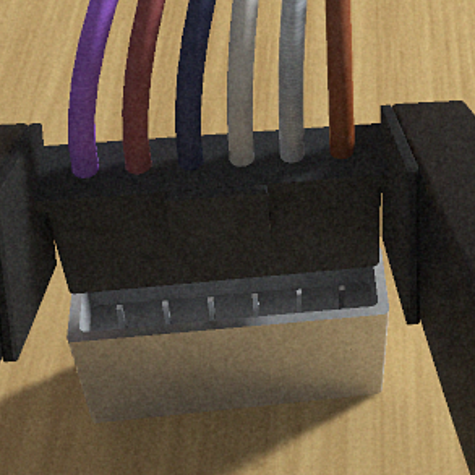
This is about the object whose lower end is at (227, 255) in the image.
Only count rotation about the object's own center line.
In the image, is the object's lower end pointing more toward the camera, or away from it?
Away
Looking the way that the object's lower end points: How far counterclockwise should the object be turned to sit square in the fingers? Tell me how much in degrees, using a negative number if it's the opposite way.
0
